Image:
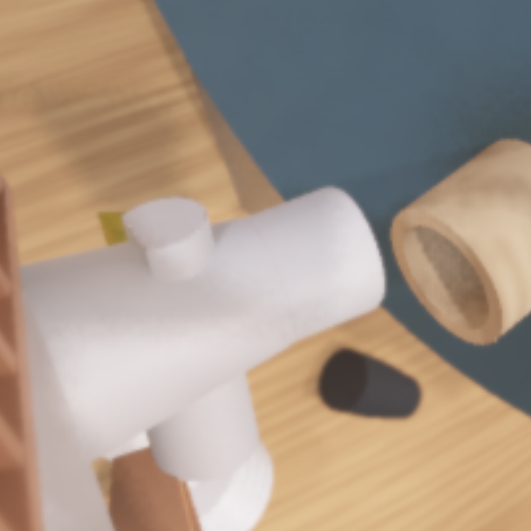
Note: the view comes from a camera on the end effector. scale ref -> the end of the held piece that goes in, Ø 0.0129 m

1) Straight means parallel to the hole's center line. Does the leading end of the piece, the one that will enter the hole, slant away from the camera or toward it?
toward
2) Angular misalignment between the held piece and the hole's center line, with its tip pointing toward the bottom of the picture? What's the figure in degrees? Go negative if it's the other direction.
13.5
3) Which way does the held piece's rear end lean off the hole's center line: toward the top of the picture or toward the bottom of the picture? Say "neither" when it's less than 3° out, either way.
up
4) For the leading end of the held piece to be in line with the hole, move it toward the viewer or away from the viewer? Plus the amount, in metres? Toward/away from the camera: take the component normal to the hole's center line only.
0.0067 m away
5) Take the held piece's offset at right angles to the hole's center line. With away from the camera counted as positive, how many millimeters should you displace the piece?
6.7 mm
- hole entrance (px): (445, 278)
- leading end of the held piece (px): (354, 246)
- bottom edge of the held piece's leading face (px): (378, 303)
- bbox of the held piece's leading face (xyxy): [325, 188, 384, 303]
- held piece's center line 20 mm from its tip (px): (169, 319)
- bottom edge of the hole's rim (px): (480, 327)
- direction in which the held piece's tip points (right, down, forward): [0.93, -0.36, 0.06]
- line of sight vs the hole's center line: 62.7°
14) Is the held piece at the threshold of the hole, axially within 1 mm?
no
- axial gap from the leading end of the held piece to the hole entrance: 0.0096 m
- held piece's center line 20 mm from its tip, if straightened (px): (195, 360)
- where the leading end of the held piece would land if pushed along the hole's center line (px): (422, 196)
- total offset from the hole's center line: 0.0106 m
